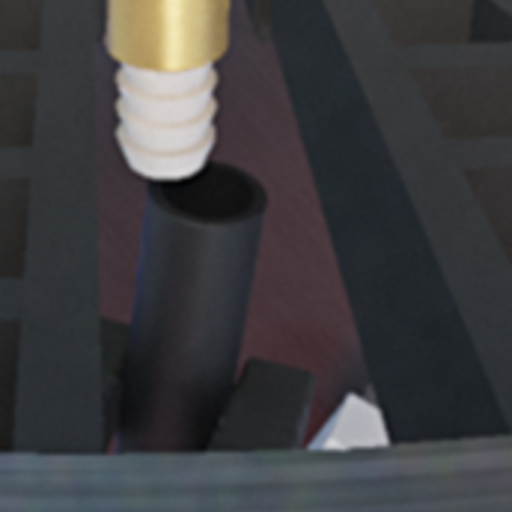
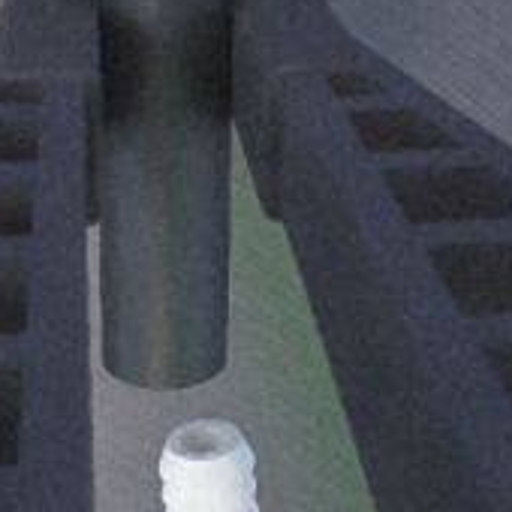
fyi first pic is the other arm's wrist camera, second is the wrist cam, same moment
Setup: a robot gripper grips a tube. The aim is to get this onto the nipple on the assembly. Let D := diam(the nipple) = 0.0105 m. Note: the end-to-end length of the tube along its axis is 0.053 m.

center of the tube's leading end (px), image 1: [207, 191]
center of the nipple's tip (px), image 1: [166, 157]
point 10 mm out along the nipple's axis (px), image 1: [165, 233]
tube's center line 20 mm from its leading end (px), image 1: [188, 324]
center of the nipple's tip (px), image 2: [204, 439]
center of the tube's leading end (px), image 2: [164, 360]
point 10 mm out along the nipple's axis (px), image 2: [196, 360]
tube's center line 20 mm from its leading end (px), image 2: [164, 192]
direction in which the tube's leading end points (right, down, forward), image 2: [0.02, 0.97, 0.24]
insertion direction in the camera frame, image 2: [0.12, 0.96, 0.24]
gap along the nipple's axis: 7 mm
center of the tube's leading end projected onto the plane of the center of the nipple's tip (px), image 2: [170, 415]
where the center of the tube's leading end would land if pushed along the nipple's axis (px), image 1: [209, 136]

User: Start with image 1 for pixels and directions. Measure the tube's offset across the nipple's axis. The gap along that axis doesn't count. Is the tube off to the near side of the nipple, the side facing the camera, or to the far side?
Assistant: far

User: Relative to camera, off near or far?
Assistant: Far

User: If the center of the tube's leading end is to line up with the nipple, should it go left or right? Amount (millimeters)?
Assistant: 5 mm left

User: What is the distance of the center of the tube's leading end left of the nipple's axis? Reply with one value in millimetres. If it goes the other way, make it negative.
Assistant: -5

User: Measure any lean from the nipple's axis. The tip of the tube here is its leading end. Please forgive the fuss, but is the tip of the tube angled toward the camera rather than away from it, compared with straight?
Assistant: Yes

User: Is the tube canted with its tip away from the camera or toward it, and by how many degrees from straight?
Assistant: Tip toward the camera, 2°

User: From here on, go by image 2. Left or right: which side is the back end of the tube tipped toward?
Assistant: Right

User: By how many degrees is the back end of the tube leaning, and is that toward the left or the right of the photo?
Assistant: 6°, toward the right.

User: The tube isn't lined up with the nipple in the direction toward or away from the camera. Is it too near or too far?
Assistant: Too far

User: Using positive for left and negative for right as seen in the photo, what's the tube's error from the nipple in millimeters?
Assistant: +3 mm

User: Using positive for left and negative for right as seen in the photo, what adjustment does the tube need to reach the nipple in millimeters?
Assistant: -3 mm
